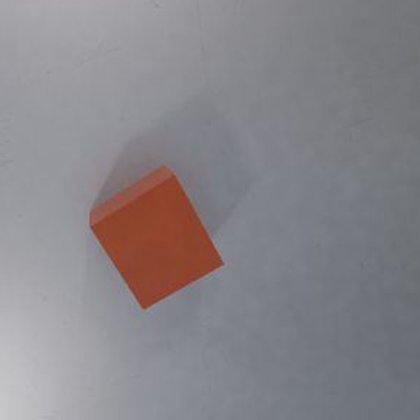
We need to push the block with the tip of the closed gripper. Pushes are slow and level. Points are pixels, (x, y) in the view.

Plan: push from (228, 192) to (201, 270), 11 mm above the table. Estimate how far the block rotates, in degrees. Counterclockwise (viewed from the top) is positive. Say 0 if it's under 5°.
-34

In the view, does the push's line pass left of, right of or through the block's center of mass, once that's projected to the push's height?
Right of it

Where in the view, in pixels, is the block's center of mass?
(153, 236)
